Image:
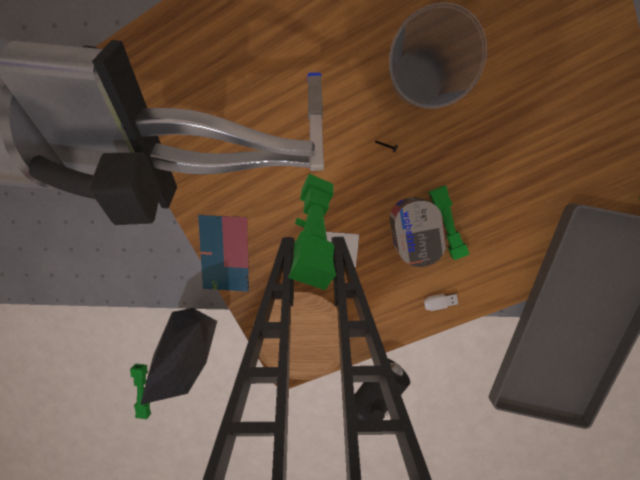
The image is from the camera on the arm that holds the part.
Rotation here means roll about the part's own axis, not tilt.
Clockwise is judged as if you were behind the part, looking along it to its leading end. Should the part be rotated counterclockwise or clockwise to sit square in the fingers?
Counterclockwise

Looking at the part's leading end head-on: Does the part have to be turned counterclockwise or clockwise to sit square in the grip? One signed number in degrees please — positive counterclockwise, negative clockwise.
-25
